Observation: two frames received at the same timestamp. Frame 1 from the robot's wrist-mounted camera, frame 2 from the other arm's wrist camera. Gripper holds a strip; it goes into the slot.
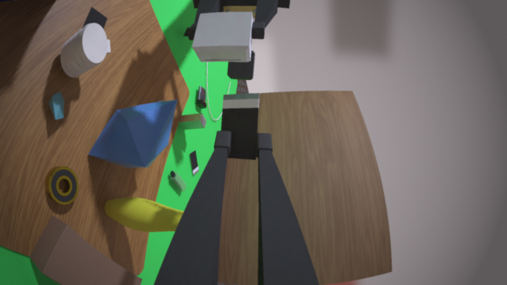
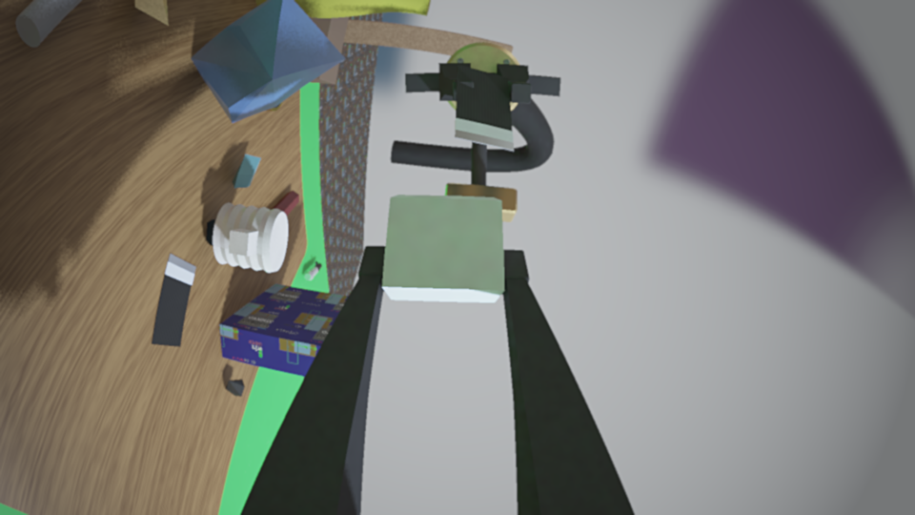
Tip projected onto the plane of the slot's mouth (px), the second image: (486, 202)
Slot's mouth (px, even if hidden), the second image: (443, 199)

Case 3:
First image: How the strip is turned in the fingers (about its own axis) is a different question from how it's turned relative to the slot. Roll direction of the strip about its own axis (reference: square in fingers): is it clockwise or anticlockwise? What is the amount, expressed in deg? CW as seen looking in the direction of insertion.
Anticlockwise, 19.2°
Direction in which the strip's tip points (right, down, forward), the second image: [-0.03, 0.97, -0.24]

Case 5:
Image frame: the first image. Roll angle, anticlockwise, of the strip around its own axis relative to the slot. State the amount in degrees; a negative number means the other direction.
15.2

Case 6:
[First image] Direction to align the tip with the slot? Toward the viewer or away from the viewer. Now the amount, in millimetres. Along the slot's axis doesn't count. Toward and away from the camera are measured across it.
Away, 3.8 mm

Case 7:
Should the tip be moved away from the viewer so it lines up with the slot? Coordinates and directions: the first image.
Yes
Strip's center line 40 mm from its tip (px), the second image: (483, 76)
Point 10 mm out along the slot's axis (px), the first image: (220, 72)

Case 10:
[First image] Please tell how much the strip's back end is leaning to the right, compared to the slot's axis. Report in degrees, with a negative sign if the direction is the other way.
0.8
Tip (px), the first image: (240, 93)
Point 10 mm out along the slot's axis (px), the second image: (444, 175)
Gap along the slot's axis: 26.8 mm

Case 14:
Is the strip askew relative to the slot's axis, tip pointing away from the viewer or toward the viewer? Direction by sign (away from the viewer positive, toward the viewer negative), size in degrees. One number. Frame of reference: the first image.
-2.4

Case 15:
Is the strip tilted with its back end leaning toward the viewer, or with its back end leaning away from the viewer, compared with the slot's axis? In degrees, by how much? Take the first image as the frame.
Away, 2.4°
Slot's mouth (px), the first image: (222, 60)
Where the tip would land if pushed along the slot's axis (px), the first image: (243, 59)
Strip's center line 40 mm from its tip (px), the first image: (237, 153)
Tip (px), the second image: (485, 144)
